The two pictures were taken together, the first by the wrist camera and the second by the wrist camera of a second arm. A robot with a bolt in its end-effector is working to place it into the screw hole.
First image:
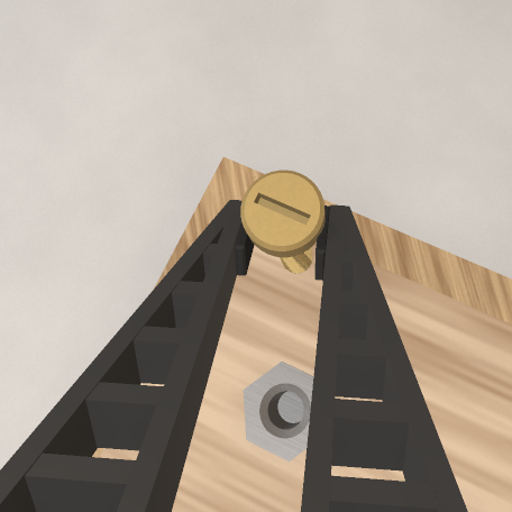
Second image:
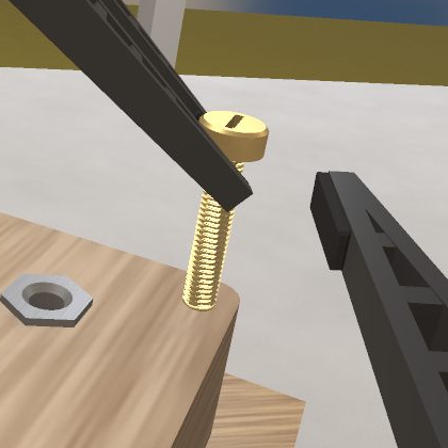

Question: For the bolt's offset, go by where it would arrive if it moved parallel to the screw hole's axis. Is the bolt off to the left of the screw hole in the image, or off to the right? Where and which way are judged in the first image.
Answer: It's off to the right.
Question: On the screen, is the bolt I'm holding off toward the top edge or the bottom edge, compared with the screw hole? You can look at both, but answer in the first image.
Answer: top
